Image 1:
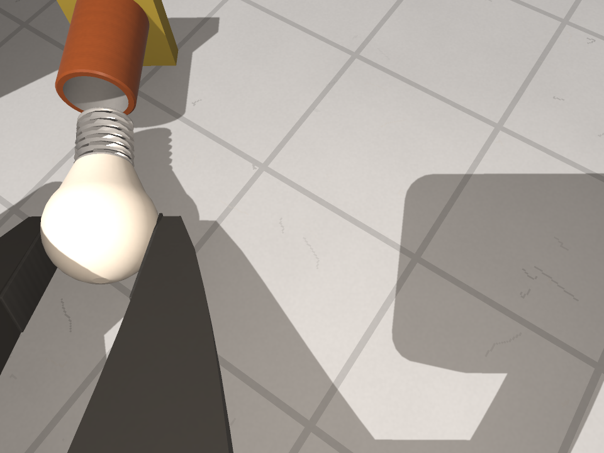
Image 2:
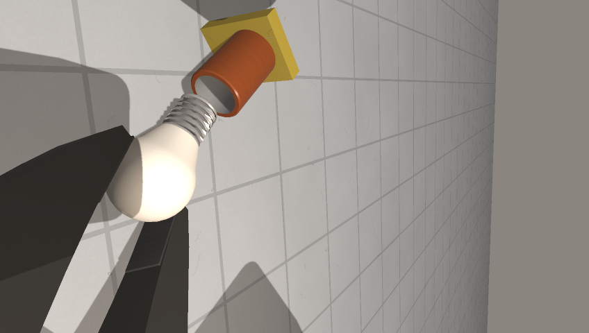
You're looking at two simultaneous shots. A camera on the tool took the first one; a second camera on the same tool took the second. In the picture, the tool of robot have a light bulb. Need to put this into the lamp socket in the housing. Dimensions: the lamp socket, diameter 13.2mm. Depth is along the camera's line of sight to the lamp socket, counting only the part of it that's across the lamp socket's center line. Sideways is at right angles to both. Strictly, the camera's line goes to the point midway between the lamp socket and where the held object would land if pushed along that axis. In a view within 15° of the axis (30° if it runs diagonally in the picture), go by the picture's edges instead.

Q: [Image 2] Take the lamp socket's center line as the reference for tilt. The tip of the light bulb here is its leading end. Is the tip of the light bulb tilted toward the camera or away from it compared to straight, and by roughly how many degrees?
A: Toward the camera, 4°
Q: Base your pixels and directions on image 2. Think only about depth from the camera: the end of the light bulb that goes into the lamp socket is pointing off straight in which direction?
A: Toward the camera
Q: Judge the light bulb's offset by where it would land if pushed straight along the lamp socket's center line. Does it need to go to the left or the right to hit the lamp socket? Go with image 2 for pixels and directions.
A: right
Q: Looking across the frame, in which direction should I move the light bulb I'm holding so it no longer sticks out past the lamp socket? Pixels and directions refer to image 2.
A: To the right.
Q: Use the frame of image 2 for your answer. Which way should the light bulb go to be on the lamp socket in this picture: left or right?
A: right
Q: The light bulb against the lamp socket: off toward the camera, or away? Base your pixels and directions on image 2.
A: away
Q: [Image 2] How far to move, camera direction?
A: 4.1 mm toward the camera.
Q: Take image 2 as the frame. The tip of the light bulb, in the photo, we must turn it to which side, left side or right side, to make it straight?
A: right
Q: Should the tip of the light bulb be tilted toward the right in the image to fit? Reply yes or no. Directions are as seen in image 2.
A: yes
